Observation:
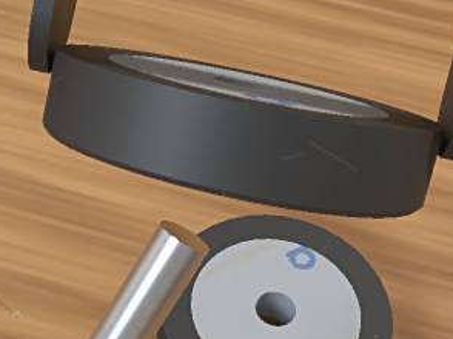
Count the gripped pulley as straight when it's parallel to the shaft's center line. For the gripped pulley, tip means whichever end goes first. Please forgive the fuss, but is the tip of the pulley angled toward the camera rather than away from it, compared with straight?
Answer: Yes
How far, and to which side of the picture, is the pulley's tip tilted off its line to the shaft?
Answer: 19° to the right
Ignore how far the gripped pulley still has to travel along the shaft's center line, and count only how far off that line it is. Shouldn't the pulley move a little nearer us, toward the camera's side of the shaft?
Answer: Yes
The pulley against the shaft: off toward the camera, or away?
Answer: away
